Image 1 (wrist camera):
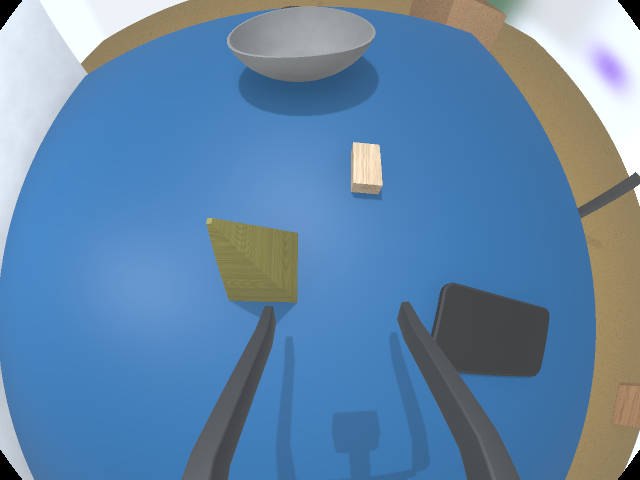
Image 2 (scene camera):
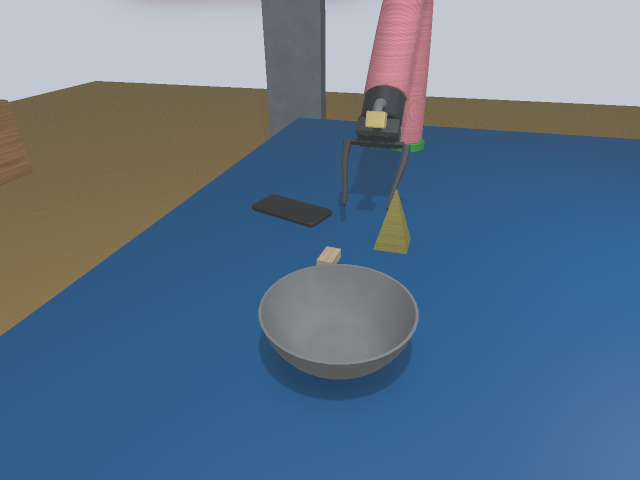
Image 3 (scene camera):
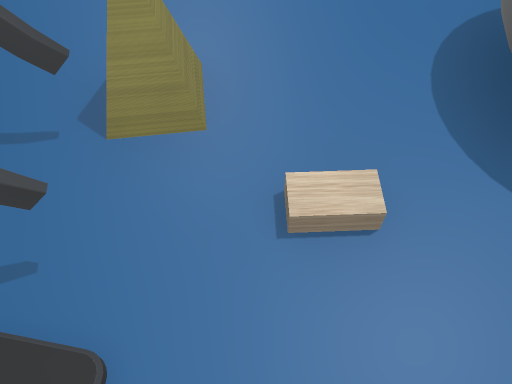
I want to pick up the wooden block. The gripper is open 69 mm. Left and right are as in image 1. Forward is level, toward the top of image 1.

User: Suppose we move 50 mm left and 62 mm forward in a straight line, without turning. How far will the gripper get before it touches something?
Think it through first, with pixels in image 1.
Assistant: Path of the gripper's tip: [338, 314] to [255, 209]
Height above the table: 42 mm to 42 mm
After 22 mm, a finger hits the pyramid at [247, 273].
Answer: About 22 mm
